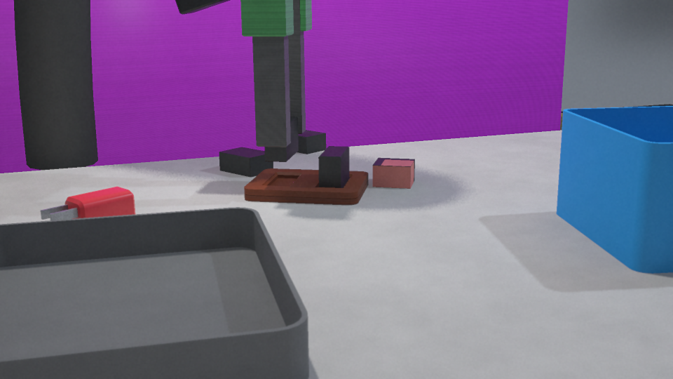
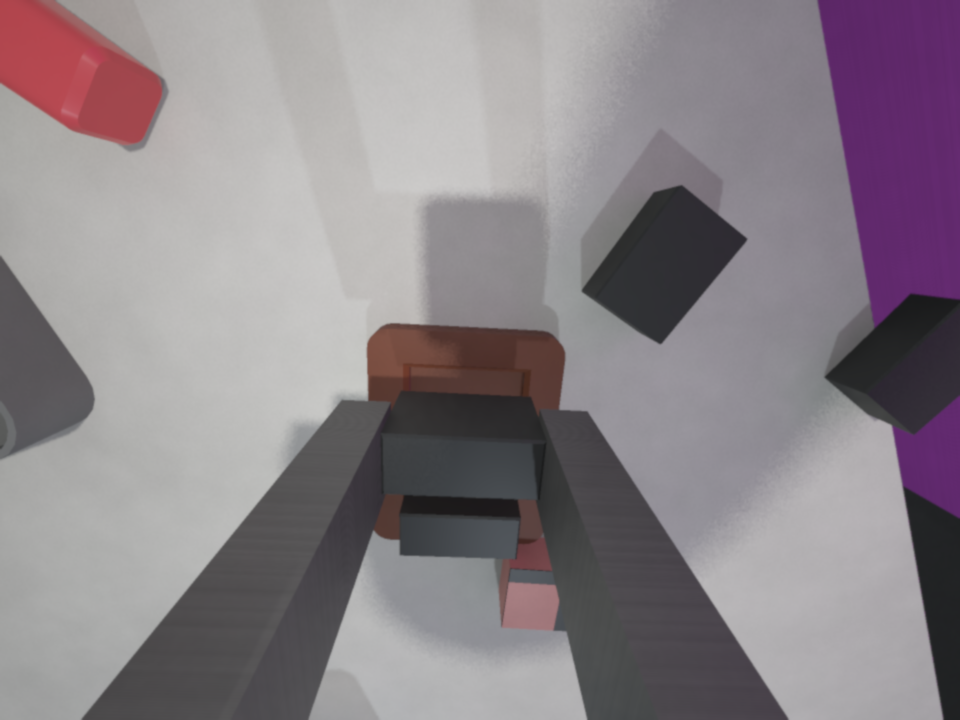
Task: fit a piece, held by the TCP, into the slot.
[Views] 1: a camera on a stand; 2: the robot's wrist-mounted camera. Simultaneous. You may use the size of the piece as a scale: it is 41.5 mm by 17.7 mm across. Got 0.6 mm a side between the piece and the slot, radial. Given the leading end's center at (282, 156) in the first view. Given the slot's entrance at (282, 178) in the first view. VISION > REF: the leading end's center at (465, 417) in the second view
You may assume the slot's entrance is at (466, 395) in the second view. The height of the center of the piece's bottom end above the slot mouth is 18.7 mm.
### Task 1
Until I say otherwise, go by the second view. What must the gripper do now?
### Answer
It's lined up and straight, so slide it straight in.
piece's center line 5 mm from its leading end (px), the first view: (282, 150)
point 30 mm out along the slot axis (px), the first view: (281, 142)
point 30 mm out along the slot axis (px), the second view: (464, 434)
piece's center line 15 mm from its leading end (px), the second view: (463, 440)
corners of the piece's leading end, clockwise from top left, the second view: (403, 391), (528, 397), (523, 442), (403, 437)
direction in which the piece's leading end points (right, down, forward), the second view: [-0.01, -0.29, 0.96]
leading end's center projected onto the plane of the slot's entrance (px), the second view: (465, 395)
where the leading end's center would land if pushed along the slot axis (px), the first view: (282, 178)
